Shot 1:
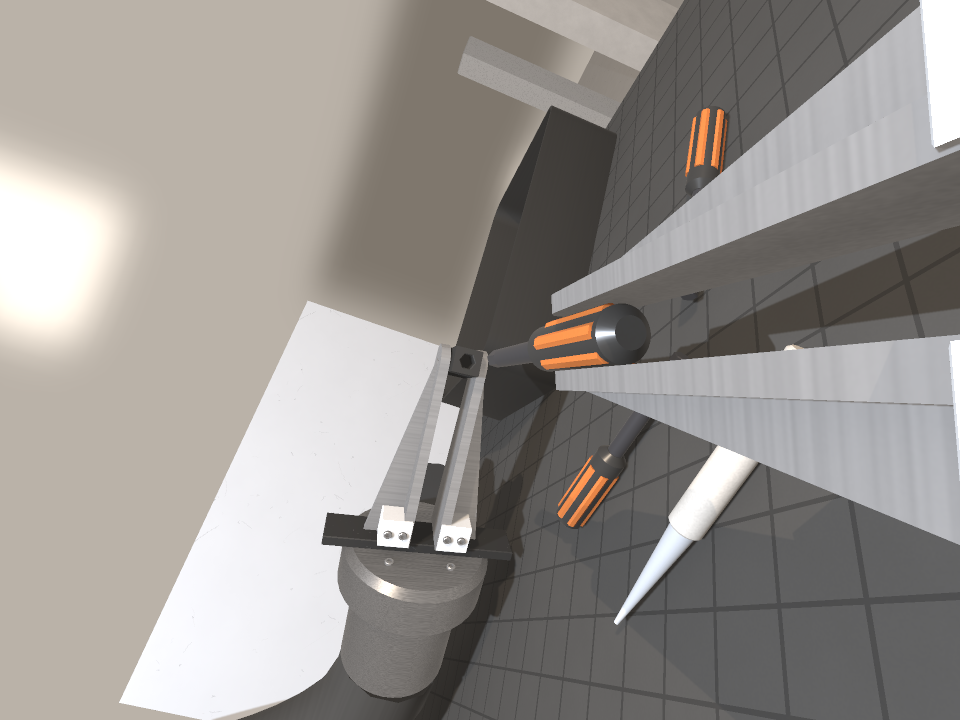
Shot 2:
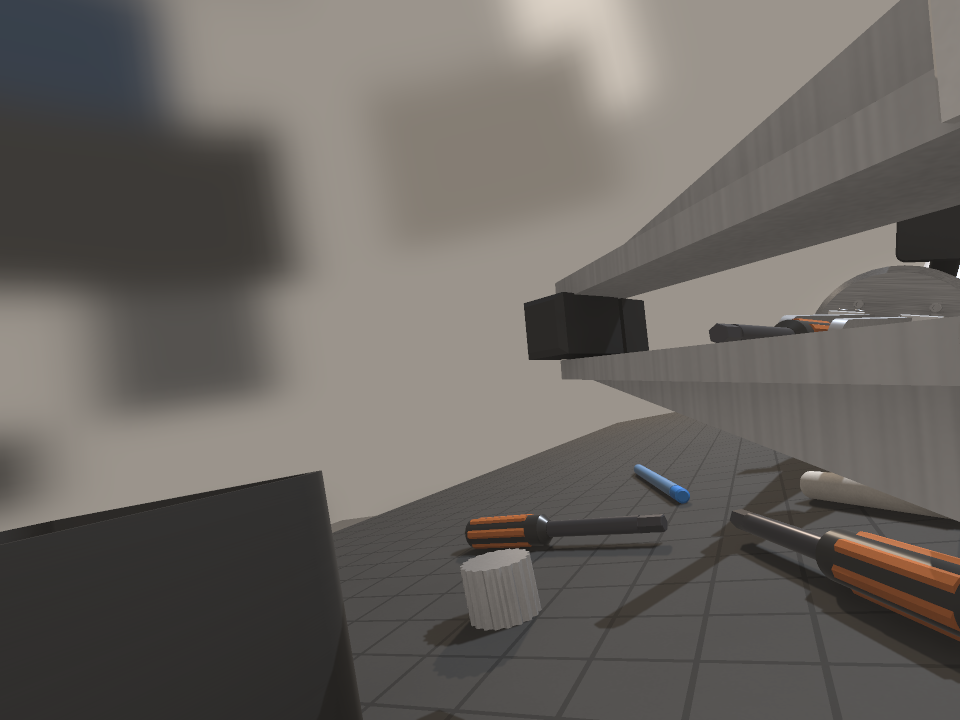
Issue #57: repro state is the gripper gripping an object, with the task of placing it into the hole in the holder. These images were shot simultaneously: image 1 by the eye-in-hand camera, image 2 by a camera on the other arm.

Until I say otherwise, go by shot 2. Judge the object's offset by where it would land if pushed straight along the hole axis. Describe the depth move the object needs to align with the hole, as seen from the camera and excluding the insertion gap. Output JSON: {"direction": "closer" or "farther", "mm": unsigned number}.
{"direction": "farther", "mm": 1.5}
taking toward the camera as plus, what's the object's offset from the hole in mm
+1.5 mm
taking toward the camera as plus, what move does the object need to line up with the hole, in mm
-1.5 mm
